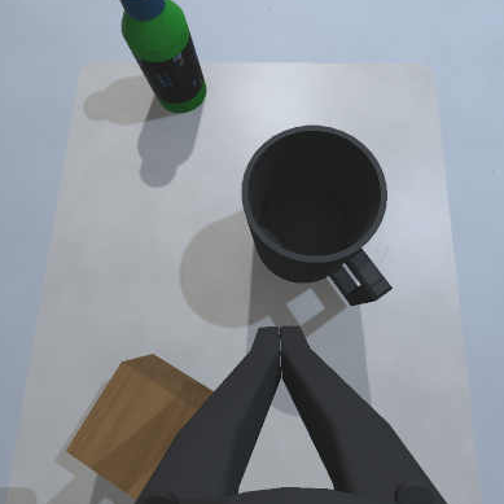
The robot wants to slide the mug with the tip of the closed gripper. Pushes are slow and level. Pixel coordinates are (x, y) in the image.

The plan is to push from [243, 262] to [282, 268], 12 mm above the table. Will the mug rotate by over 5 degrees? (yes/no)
yes
